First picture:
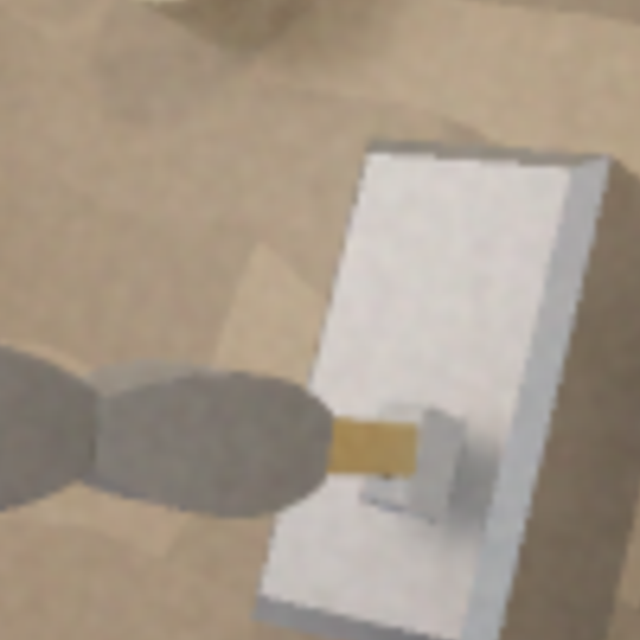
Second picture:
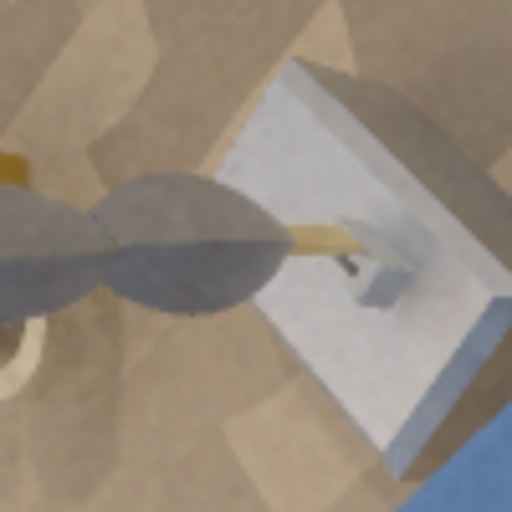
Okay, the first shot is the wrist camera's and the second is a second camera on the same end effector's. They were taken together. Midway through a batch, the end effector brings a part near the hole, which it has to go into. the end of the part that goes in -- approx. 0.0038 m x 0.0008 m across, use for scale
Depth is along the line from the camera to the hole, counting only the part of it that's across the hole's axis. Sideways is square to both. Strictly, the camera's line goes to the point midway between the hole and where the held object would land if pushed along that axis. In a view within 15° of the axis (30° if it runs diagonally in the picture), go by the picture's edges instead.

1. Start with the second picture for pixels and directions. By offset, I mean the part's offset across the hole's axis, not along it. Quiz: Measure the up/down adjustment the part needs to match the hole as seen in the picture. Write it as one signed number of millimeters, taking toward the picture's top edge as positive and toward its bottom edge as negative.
-1.8 mm
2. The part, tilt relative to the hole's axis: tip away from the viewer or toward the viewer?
Away
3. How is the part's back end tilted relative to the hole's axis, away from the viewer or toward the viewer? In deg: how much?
7.9 deg toward
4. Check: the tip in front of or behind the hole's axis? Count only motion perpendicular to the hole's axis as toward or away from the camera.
In front
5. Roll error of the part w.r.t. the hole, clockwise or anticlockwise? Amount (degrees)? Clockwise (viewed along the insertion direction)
Hard to tell from this view: probably between 21.0 deg clockwise and 8.0 deg anticlockwise. A closer look or another angle would help.
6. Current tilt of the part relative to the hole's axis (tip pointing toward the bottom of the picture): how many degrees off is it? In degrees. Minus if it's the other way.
-6.7
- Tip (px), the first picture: (412, 450)
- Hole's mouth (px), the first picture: (391, 452)
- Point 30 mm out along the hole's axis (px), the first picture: (104, 340)
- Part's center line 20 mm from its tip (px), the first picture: (215, 438)
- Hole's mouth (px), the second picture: (342, 259)
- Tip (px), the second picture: (349, 238)
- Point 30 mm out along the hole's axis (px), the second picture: (68, 214)
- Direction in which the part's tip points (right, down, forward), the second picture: [0.52, -0.11, 0.85]
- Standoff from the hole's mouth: 0.5 mm
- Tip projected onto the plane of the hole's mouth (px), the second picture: (352, 239)
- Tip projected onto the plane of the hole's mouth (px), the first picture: (416, 452)
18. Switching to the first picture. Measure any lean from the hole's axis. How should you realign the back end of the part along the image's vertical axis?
Tilt it up
